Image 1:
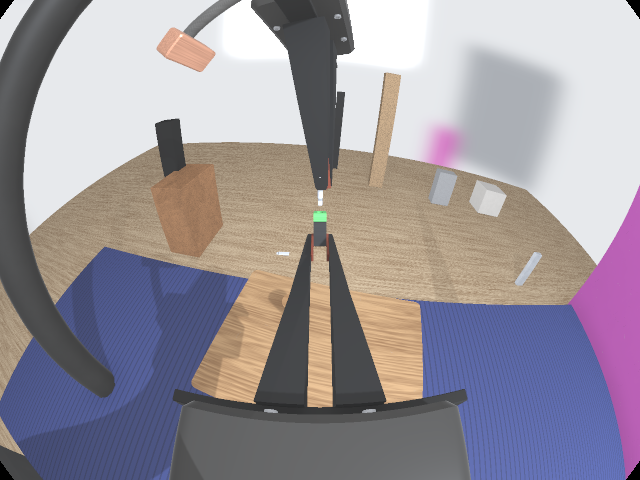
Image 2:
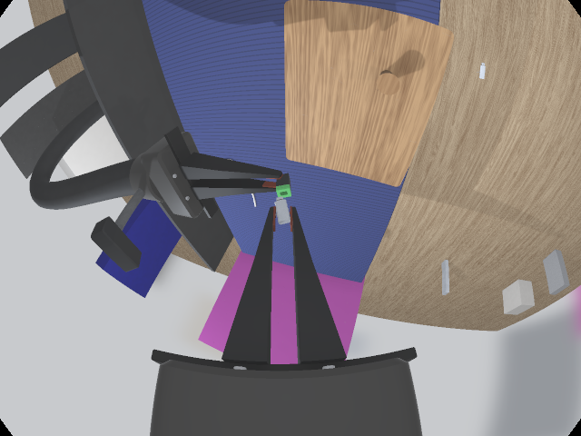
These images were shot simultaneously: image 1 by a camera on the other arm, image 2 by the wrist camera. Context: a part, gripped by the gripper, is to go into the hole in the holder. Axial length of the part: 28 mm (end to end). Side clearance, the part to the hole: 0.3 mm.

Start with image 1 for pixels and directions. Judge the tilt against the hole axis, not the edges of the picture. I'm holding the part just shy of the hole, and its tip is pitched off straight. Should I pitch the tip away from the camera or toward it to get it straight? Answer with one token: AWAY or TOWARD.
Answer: AWAY
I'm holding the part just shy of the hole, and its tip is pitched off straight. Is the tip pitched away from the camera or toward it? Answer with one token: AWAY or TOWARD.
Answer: TOWARD
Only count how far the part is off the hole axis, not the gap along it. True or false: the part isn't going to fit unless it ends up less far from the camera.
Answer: False
